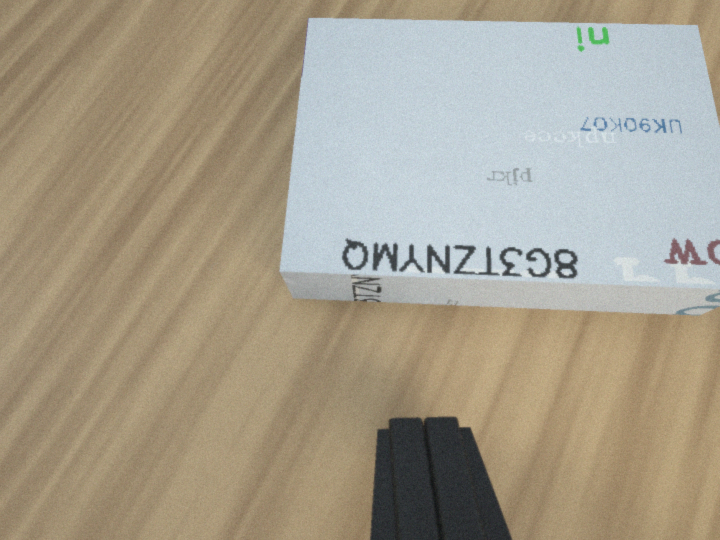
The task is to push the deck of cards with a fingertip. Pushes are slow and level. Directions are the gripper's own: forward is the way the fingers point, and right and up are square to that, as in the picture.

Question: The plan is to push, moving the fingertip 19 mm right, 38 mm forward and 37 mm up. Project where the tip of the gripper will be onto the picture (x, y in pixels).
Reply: (487, 212)

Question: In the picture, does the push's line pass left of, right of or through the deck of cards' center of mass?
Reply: Through it

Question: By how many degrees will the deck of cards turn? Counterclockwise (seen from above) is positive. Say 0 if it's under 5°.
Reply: 0
